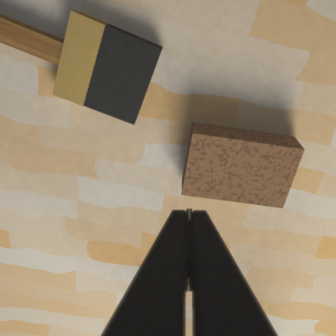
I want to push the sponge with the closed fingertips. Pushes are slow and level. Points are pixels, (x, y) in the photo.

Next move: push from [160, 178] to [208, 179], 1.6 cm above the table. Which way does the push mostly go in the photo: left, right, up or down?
right

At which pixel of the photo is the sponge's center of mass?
[238, 165]

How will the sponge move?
It slides, and turns counterclockwise by about 10° (seen from above).
